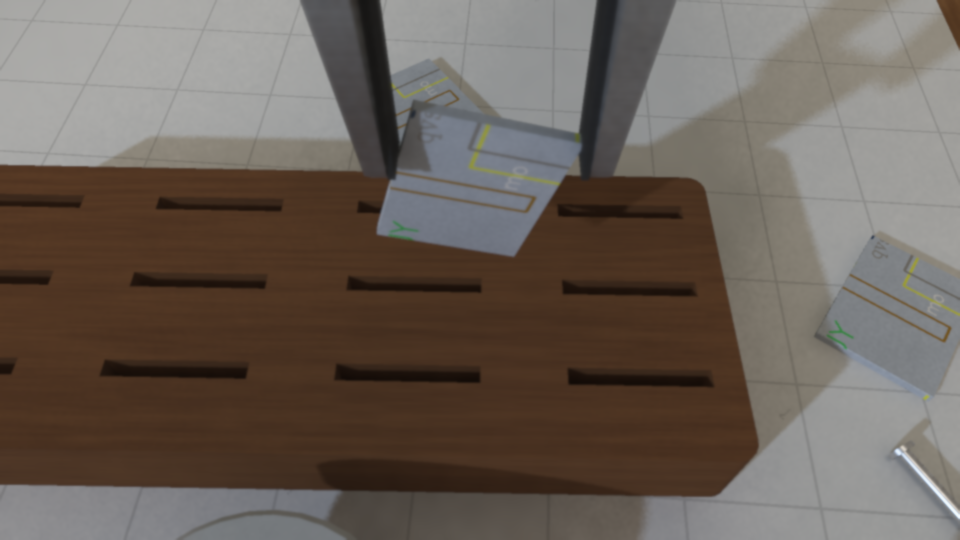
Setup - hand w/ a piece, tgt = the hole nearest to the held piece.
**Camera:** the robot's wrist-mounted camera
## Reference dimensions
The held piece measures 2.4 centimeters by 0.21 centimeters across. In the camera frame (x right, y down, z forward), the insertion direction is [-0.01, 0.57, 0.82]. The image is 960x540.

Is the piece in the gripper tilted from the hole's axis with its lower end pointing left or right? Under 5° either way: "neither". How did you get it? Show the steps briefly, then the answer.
Lower end at (446, 241)
30 mm back along its center line: (496, 131)
If it were straight, that would be at (442, 111)
The difference has a component of 52.2 px right
At about 7.26 px/mm, that's 52.2 / 7.26 = 7.2 mm
Its tail end leans asin(7.2 / 30) = 14° that way, so its lower end points left
Answer: left

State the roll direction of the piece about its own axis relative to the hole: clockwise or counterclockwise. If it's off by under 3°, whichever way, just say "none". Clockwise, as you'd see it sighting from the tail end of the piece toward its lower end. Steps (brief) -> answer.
Across its lower end, its midline runs from (377, 229) to (513, 251)
Matched to the hole, that would run from (377, 229) to (513, 251)
So it's rolled about 0°
Answer: none

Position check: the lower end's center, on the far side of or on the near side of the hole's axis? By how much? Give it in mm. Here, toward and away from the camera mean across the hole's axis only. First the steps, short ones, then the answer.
Lower end at (446, 241), hole at (414, 284)
Gap along the axis ≈ 14.0 mm
Pushed straight in, it lands at (448, 285)
Its miss has a component of 3.6 px to the near side
Scale that way ≈ 4.48 px/mm
Offset = 3.6 / 4.48 = 0.8 mm
Answer: near side, 0.8 mm

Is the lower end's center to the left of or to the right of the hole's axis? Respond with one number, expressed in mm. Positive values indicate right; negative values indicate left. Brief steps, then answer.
Lower end at (446, 241), hole at (414, 284)
Gap along the axis ≈ 14.0 mm
Pushed straight in, it lands at (448, 285)
Its miss has a component of 33.8 px right
Scale that way ≈ 5.36 px/mm
Offset = 33.8 / 5.36 = 6.3 mm
Answer: 6.3

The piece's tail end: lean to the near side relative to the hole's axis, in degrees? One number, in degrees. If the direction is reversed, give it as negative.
7
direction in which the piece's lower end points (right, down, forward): [-0.26, 0.47, 0.84]
